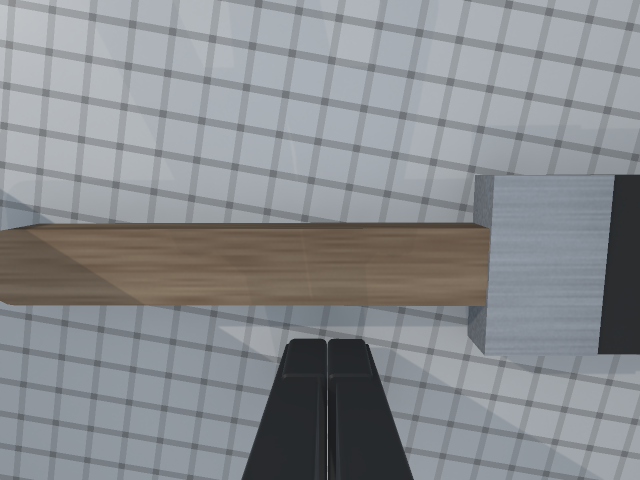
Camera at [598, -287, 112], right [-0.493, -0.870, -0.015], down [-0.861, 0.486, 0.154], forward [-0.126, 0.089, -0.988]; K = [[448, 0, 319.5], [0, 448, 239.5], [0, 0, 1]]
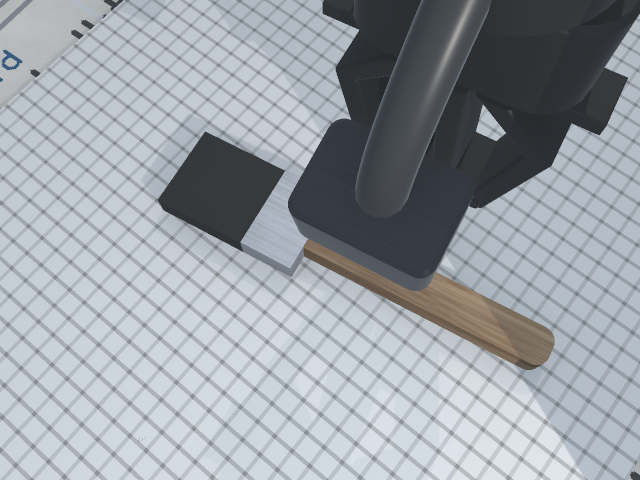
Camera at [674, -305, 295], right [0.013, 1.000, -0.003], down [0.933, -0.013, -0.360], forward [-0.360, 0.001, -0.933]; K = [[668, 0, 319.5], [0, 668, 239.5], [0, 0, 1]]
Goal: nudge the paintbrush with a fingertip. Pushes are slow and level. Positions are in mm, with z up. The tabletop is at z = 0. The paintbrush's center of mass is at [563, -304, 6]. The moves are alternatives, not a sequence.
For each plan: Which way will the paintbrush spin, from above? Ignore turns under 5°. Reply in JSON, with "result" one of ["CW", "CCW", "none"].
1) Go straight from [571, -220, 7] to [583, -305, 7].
{"result": "CW"}
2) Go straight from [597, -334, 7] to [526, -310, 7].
{"result": "CW"}
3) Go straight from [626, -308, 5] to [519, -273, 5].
{"result": "CCW"}
